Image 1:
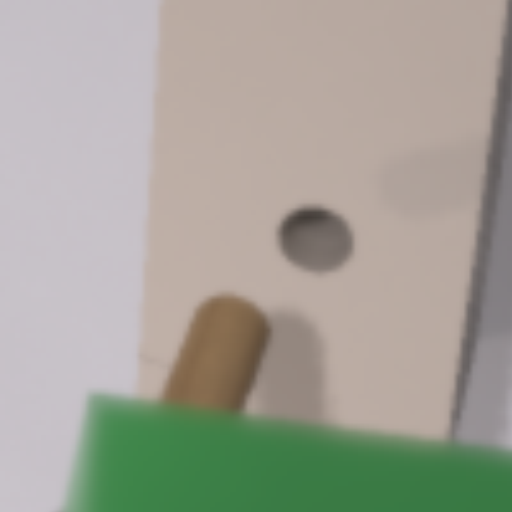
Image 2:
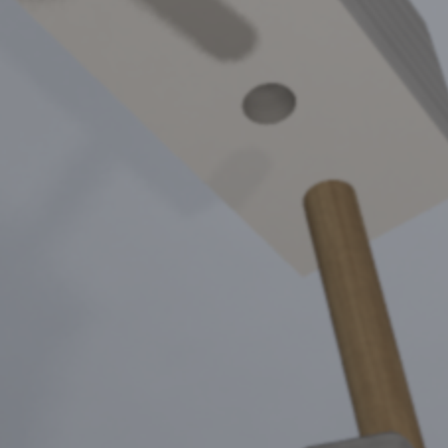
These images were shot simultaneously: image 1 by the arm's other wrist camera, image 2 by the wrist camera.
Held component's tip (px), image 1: (231, 328)
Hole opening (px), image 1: (315, 240)
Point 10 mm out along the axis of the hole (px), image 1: (287, 321)
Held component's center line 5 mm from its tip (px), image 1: (214, 373)
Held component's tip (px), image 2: (329, 199)
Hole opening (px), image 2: (269, 104)
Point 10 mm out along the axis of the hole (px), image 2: (287, 178)
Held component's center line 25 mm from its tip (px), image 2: (385, 417)
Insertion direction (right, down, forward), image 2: [-0.24, -0.82, 0.53]
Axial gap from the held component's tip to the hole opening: 13.6 mm
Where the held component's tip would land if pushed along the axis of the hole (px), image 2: (302, 97)
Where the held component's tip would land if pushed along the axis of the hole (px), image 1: (273, 216)
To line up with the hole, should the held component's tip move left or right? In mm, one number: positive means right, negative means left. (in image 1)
+3.2
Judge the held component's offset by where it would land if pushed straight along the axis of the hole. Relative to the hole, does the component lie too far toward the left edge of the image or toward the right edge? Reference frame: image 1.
It lies too far toward the left edge.
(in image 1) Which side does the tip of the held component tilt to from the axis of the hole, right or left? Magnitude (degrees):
0°
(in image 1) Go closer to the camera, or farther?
Farther.
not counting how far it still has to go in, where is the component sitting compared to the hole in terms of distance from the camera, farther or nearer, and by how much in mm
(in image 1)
nearer, 0.7 mm
